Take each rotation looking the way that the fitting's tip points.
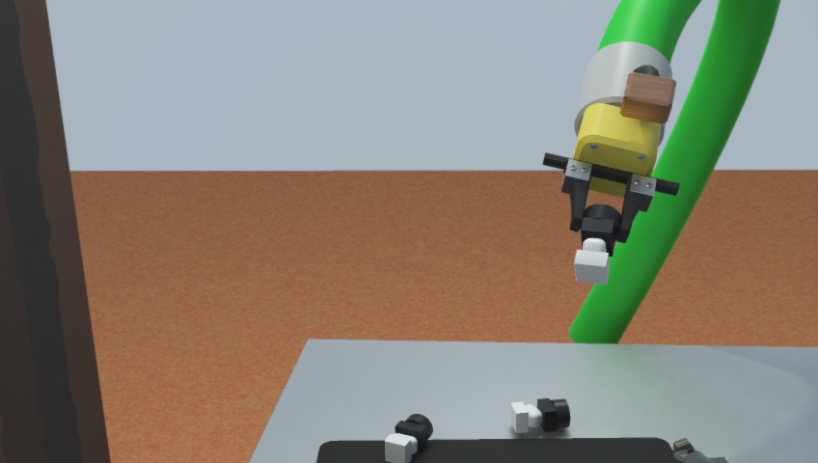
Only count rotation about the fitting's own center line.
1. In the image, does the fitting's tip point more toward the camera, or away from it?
toward
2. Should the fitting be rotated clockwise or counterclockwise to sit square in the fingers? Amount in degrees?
counterclockwise, 14°
